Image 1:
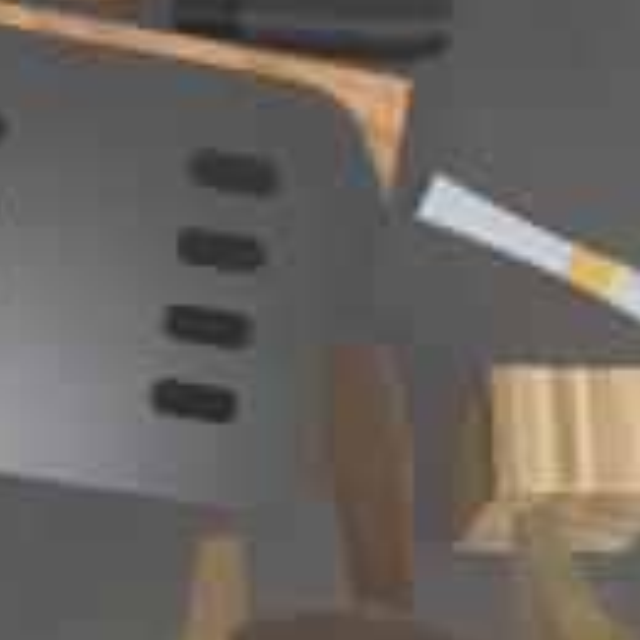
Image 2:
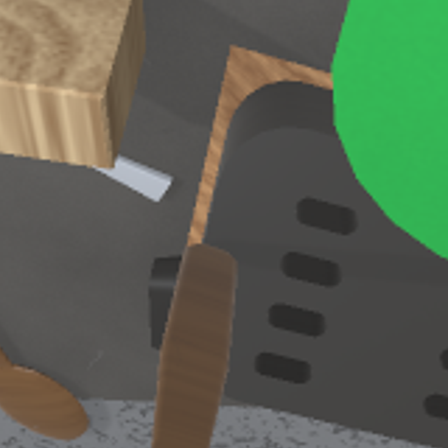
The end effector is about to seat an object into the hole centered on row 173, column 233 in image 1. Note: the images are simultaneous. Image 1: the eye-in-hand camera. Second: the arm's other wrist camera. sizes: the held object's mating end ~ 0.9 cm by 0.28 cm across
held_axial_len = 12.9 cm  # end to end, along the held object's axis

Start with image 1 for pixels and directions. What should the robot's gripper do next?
Turn the object 4° counterclockwise, as seen from its back end. Shift the object 12.8 mm left and 19.9 mm toward the top of the picture. Then guide it straight in.
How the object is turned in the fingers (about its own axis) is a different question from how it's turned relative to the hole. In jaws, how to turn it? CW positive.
-19°
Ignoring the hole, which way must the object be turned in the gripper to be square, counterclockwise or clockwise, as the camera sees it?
It must be turned counterclockwise in the gripper.
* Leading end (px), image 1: [349, 341]
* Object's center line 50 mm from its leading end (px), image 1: [366, 466]
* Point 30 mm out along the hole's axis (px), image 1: [224, 217]
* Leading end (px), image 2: [212, 251]
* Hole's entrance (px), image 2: [283, 368]
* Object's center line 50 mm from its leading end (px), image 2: [191, 380]
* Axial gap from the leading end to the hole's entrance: 0.2 mm
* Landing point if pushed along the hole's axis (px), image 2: [212, 251]
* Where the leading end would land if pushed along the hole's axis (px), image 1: [349, 341]
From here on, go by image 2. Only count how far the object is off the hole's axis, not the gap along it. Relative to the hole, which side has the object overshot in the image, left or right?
Left
